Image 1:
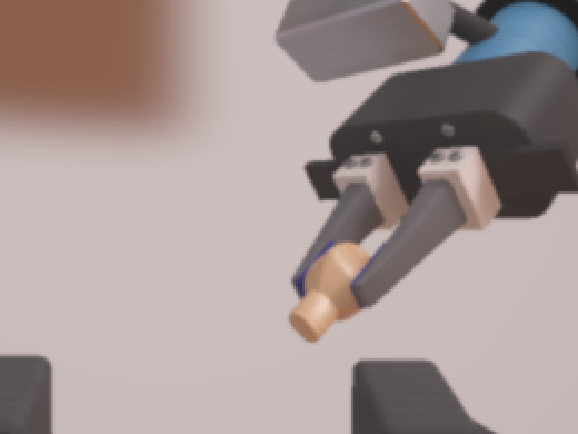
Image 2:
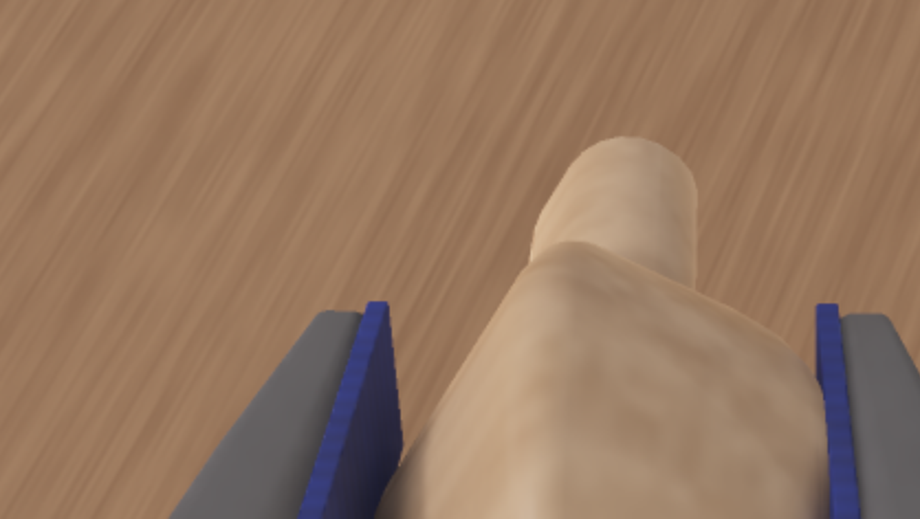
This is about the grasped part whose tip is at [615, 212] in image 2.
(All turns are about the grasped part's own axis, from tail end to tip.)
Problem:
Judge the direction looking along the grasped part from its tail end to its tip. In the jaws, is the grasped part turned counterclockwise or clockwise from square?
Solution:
clockwise
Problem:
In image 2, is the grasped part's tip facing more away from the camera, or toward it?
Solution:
away
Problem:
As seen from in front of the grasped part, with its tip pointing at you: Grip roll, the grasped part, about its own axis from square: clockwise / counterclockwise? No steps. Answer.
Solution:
counterclockwise
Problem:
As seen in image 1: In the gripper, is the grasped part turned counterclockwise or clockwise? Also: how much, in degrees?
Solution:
counterclockwise, 30°
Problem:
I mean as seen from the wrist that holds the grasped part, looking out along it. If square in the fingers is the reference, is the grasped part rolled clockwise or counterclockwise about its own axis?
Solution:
clockwise
